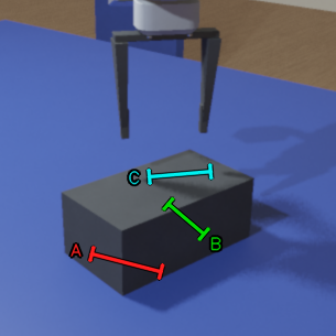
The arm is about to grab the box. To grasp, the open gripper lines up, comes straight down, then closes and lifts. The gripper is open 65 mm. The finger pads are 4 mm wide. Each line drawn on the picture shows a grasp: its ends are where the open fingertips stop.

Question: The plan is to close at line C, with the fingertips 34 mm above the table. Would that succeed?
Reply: No
